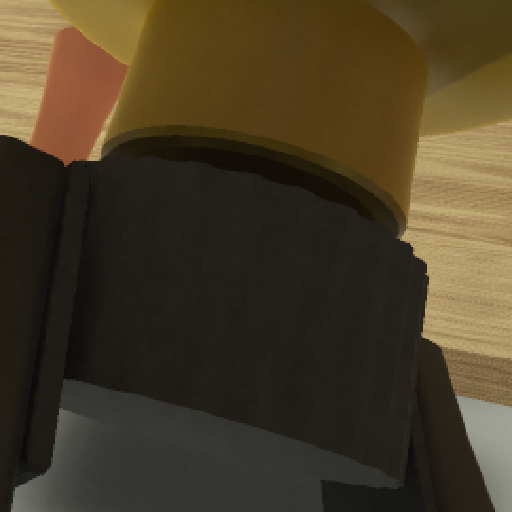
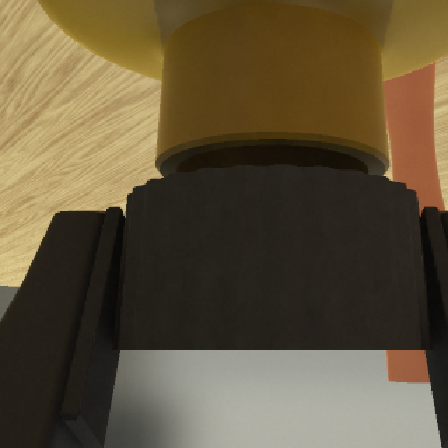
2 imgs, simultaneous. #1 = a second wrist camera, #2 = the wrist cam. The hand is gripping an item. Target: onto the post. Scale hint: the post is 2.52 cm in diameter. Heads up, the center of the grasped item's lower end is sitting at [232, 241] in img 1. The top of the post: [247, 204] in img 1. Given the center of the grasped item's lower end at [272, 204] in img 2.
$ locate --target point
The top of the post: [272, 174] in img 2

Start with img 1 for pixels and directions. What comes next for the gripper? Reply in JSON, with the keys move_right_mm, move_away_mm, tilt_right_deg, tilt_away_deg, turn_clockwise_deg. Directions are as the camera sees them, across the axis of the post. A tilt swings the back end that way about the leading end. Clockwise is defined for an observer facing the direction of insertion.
{"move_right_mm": 0.5, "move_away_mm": -0.7, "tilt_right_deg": 0, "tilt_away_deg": 0, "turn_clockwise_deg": 0}
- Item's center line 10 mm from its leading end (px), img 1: [201, 369]
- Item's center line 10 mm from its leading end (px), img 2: [272, 302]
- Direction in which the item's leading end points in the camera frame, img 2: [0.00, -0.92, 0.40]
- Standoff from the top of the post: 3.1 mm
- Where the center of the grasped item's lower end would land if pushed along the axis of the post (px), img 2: [272, 176]
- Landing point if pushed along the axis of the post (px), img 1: [241, 206]
